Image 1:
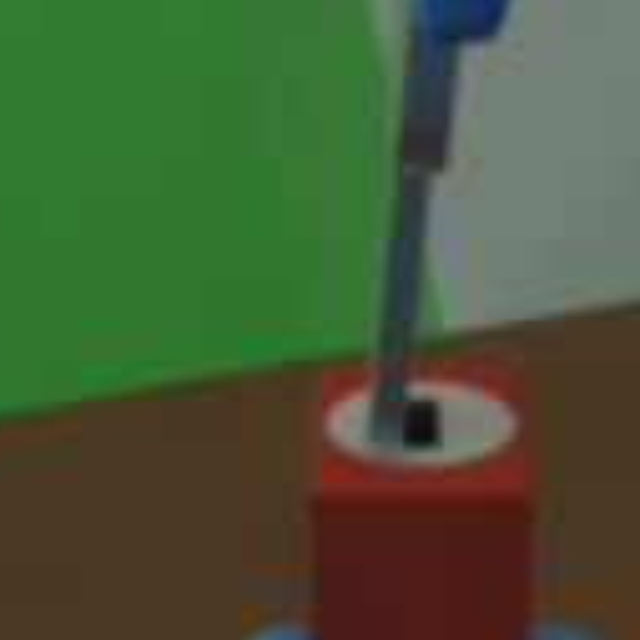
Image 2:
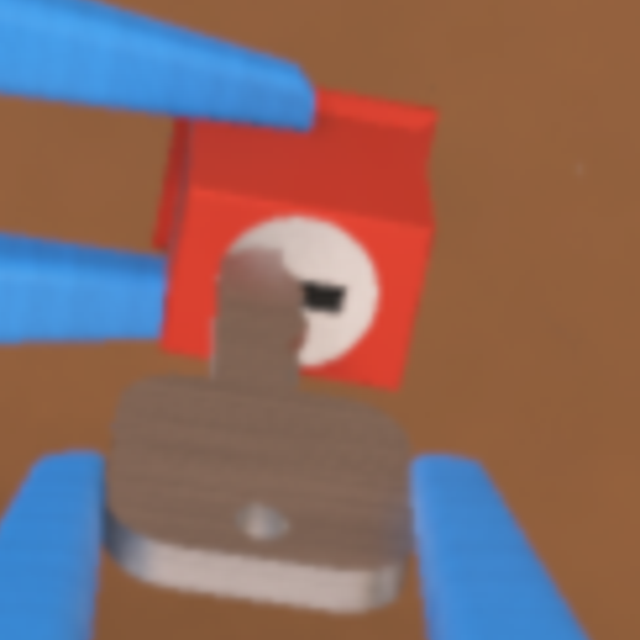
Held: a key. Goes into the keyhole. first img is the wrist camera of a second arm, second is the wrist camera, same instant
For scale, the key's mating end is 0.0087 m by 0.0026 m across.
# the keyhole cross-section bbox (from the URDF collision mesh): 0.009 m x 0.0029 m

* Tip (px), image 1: x=383, y=434
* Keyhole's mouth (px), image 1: x=421, y=423
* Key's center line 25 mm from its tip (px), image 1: x=415, y=121
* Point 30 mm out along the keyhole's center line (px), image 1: x=422, y=47
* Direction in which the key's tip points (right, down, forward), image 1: [-0.10, 0.91, 0.39]
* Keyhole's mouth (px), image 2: x=295, y=292
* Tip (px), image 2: x=267, y=260
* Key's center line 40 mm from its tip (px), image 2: x=258, y=521
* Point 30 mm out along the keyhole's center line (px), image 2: x=298, y=452
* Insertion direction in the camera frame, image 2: [0.02, -0.39, 0.92]
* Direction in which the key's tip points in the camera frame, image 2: [0.03, -0.47, 0.88]
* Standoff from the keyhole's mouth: 0.6 mm
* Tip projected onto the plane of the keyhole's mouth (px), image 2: x=267, y=257
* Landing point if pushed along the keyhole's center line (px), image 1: x=383, y=441
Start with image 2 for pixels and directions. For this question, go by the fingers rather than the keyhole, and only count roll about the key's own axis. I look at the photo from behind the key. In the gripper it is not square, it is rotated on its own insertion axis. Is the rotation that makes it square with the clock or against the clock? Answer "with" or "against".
against
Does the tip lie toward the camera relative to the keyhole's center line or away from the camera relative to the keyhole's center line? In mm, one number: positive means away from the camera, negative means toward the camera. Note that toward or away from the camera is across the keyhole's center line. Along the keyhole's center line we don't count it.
-3.5
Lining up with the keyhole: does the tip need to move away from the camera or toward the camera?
Away
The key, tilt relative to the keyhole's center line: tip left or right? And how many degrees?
Right, 1 degree
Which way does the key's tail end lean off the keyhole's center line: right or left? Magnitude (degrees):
Left, 1 degree
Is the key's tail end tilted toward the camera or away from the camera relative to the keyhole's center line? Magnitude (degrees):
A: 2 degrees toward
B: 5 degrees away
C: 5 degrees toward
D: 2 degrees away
B
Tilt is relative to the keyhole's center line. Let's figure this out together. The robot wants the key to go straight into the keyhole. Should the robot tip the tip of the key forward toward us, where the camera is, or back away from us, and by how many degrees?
Back away from us, 5 degrees.
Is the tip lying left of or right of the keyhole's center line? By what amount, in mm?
Left, 2.5 mm
